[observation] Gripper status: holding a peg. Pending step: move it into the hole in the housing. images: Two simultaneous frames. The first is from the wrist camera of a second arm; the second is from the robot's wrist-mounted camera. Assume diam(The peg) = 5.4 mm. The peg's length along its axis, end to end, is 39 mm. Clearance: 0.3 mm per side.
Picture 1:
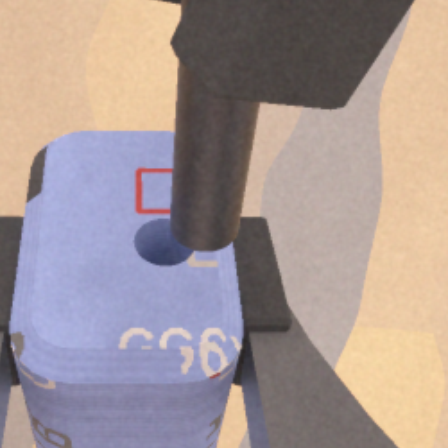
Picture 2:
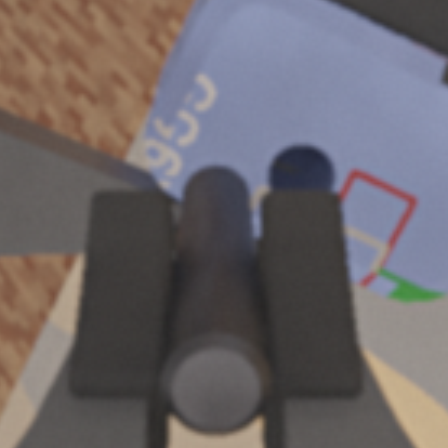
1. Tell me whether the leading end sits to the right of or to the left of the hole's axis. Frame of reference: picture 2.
Left
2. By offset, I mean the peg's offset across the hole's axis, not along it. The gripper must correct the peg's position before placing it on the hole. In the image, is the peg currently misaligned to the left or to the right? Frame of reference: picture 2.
To the left
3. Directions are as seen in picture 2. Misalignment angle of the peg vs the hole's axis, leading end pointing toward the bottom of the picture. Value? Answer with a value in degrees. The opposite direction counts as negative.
1
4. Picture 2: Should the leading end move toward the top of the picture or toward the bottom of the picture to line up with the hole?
Down
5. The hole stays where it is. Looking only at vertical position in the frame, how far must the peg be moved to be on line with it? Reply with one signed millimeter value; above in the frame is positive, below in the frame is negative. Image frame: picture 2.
-0.9 mm
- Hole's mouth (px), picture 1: (164, 241)
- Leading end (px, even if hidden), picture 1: (203, 229)
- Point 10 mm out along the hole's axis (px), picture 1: (169, 167)
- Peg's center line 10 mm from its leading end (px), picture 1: (214, 135)
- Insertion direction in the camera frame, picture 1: [-0.02, 0.65, 0.76]
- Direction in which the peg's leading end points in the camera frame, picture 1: [-0.01, 0.64, 0.77]
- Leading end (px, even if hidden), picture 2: (216, 196)
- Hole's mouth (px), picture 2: (301, 177)
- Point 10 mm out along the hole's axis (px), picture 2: (309, 207)
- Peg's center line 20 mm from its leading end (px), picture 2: (216, 272)
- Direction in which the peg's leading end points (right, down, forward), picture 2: [-0.01, -0.25, 0.97]
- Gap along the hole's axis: 9.9 mm
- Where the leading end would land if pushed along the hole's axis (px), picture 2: (216, 167)
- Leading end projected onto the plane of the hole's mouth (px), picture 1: (194, 301)
